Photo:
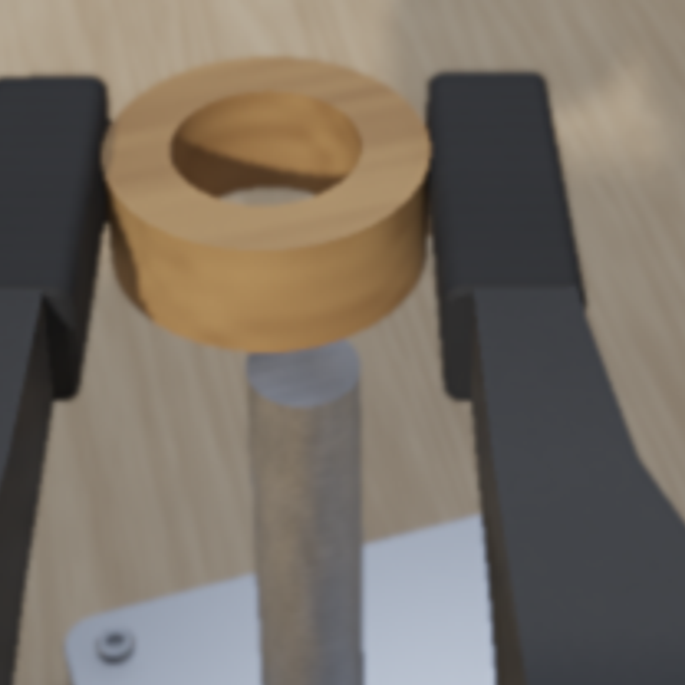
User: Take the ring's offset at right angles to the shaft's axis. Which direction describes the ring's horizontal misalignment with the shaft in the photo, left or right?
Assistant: Left
